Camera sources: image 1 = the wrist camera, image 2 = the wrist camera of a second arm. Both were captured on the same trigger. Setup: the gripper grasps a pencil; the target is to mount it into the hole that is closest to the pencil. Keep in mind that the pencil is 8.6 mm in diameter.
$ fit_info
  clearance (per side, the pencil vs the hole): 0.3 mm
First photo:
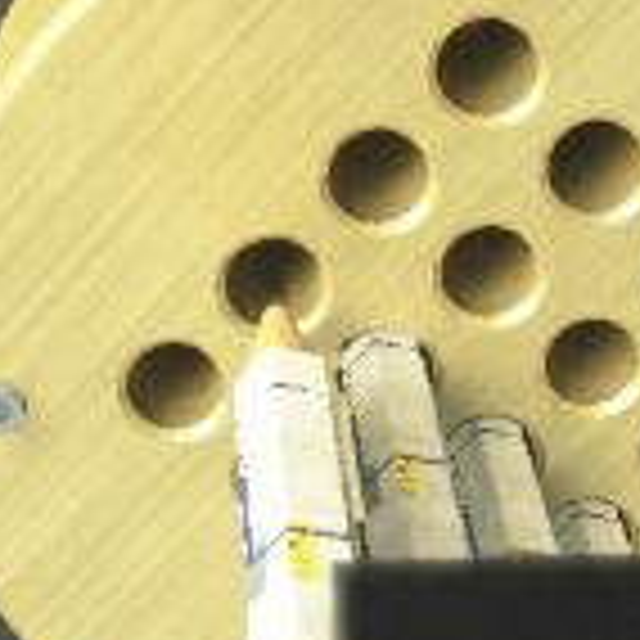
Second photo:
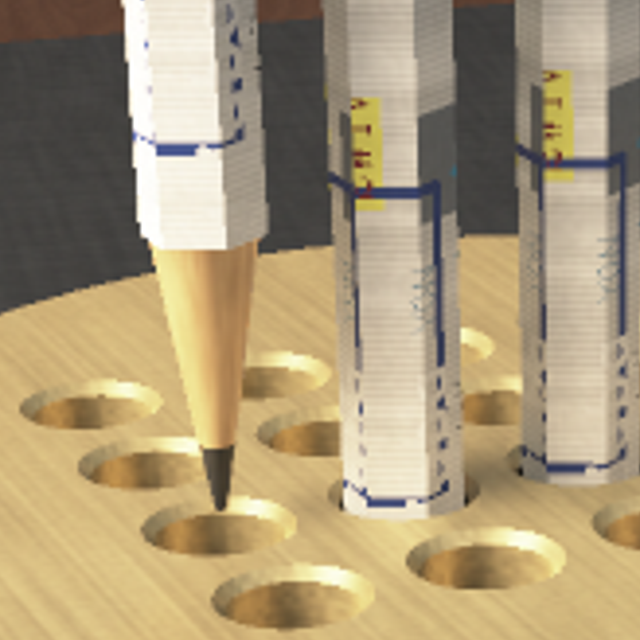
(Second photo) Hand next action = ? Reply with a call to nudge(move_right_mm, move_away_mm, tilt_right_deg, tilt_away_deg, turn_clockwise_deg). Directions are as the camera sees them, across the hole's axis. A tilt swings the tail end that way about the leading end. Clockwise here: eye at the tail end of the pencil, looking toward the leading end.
nudge(-0.2, 0.1, 0, 0, 0)
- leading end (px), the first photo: [275, 296]
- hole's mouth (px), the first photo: [274, 287]
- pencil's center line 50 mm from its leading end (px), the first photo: [308, 595]
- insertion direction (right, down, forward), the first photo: [0.00, -0.59, 0.81]
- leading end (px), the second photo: [221, 508]
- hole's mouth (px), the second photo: [219, 526]
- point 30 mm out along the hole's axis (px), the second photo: [191, 92]
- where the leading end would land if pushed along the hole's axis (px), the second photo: [222, 526]
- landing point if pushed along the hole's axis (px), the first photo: [274, 290]
